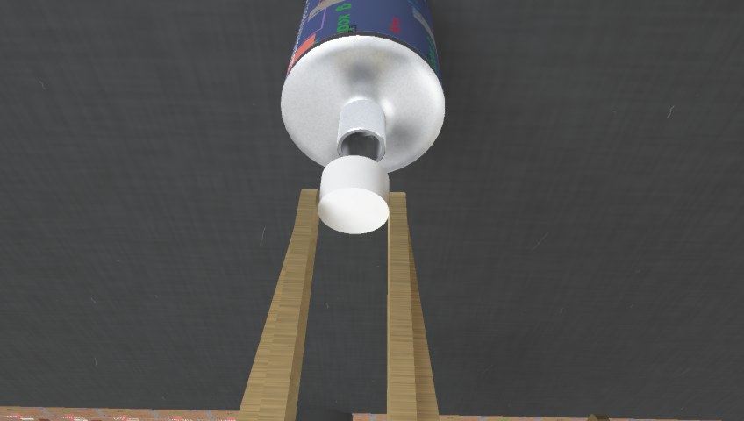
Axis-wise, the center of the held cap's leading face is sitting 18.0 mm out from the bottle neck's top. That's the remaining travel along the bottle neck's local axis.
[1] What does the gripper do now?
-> Swing the held cap's back end 4° towards the camera, pivoting on its leading end. Shift the held cap 1.3 mm right and 3.2 mm away from the camera. Then guide it straight on.
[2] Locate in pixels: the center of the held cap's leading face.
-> (355, 179)
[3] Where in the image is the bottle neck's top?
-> (361, 148)
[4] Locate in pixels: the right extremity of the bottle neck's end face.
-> (385, 150)
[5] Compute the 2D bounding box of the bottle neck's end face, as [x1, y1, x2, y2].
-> [336, 128, 386, 167]
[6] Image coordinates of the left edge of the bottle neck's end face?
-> (336, 147)
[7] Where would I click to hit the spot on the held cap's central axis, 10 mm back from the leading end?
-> (353, 206)
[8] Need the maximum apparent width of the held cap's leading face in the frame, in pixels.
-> 67
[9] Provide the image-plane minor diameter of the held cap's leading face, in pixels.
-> 47
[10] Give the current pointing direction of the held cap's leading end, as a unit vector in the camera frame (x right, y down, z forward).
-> [0.02, -0.76, 0.65]
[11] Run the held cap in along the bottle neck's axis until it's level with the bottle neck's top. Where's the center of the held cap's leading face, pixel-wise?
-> (357, 140)
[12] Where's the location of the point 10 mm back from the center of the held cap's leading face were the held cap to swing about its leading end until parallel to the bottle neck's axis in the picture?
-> (353, 204)
